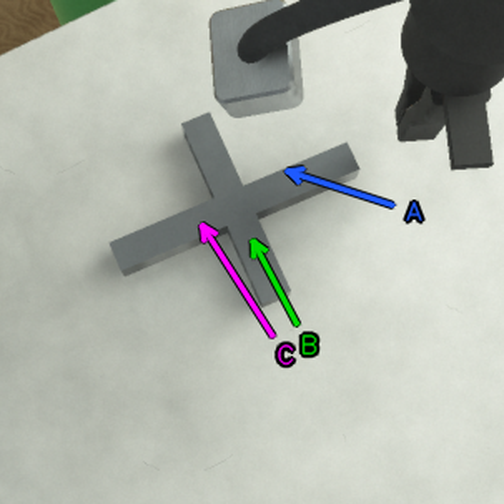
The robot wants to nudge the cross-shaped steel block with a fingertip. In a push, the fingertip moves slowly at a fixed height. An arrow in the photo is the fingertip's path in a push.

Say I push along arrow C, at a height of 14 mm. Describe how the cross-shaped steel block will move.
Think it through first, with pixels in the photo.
The push goes from (272, 335) to (202, 225).
In the photo, it goes mostly up.
The center of mass is at (235, 209).
The push's line passes left of the center of mass.
Pushing up, left of the center of mass, turns it clockwise.
Answer: It slides, and turns clockwise by about 25° (seen from above).
